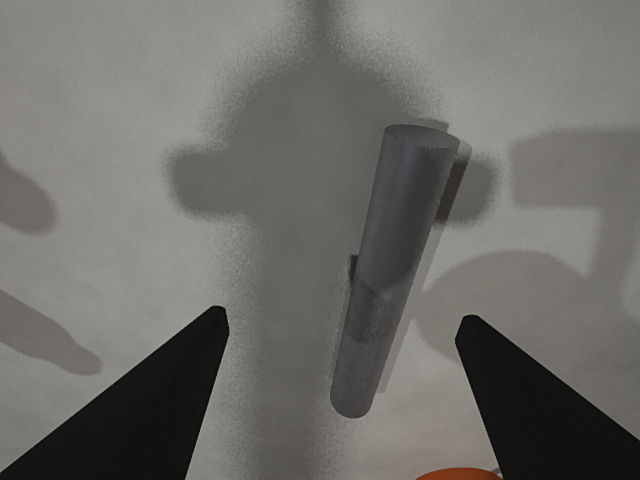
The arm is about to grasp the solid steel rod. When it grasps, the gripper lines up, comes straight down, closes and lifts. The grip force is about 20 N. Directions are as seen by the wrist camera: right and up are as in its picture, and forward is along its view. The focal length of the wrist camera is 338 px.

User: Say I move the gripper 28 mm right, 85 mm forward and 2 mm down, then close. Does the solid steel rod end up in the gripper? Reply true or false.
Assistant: true

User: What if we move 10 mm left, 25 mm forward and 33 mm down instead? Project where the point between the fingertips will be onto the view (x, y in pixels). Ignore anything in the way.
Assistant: (312, 396)

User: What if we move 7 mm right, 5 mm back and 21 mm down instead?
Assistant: (367, 402)
